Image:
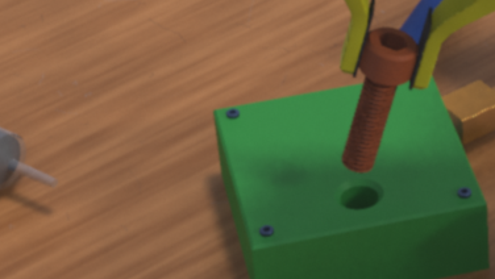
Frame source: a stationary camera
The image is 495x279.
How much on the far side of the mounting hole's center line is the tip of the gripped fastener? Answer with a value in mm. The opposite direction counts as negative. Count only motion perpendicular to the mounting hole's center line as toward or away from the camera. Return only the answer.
0
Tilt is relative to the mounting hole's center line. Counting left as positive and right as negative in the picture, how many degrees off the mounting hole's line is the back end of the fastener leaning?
-17°
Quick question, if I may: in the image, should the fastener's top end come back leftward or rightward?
It should come back 17° leftward.
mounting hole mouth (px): (359, 194)
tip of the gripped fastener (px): (357, 162)
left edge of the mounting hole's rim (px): (339, 195)
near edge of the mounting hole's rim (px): (360, 206)
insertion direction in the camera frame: [0.01, 0.81, 0.59]
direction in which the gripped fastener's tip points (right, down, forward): [-0.28, 0.78, 0.55]
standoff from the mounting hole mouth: 12 mm
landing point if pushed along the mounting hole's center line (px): (359, 193)
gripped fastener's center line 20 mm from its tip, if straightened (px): (352, 108)
